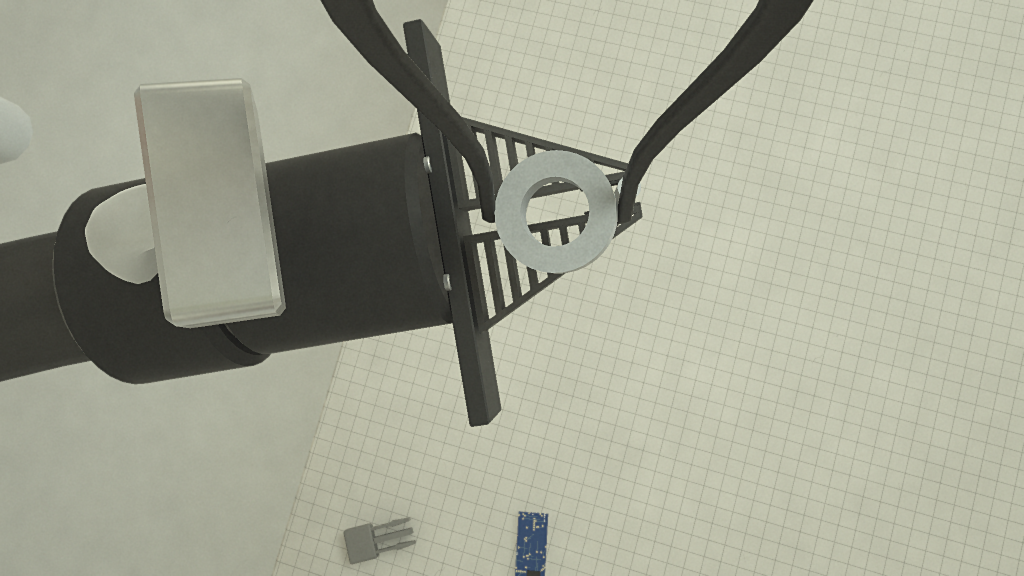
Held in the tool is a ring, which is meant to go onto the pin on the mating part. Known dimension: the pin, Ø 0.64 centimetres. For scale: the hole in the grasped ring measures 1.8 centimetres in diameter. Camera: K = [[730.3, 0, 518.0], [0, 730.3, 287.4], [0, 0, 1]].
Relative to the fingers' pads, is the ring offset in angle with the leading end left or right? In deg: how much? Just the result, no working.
right, 9°
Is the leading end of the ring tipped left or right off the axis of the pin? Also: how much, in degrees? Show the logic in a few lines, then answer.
Leading end at [558, 214]
10 mm back along its center line: [553, 210]
If it were straight, that would be at [558, 210]
The difference has a component of 4.9 px left
At about 3.91 px/mm, that's 4.9 / 3.91 = 1.3 mm
Its tail end leans asin(1.3 / 10) = 7° that way, so its leading end points right
Answer: right, 7°
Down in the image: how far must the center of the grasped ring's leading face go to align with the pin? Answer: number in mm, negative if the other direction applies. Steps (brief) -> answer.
Leading end at [558, 214], pin at [629, 187]
Gap along the axis ≈ 3.1 mm
Pushed straight on, it lands at [558, 216]
Its miss has a component of 28.3 px down in the image
Scale that way ≈ 3.66 px/mm
Offset = 28.3 / 3.66 = 7.7 mm
Answer: -7.7
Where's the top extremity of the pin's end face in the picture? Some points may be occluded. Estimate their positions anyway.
[629, 175]
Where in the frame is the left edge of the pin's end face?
[617, 187]
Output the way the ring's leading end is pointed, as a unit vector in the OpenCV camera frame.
[0.19, 0.00, 0.98]
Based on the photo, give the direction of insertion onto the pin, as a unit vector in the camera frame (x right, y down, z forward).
[0.06, 0.01, 1.00]
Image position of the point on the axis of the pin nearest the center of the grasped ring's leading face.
[630, 185]
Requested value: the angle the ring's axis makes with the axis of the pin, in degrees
7°
